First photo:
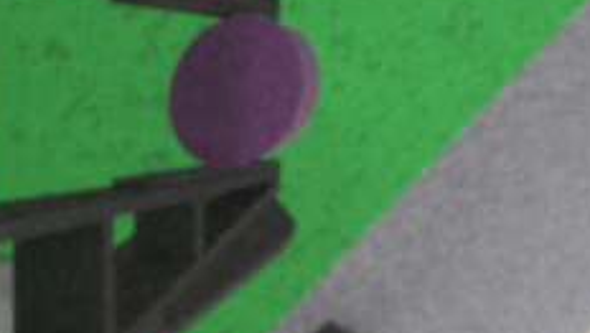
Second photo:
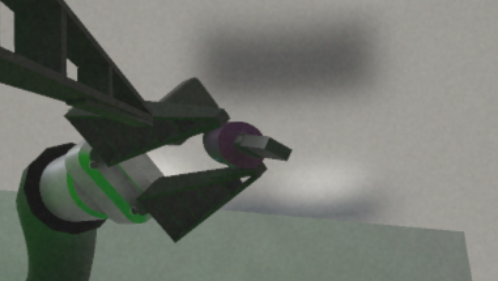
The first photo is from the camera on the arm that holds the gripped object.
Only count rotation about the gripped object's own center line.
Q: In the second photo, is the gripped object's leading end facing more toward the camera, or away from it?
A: Toward

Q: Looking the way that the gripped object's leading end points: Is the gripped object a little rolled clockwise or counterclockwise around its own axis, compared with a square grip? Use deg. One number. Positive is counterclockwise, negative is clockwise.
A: -25

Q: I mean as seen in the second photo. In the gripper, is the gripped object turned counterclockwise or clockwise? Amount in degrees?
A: 25 degrees counterclockwise
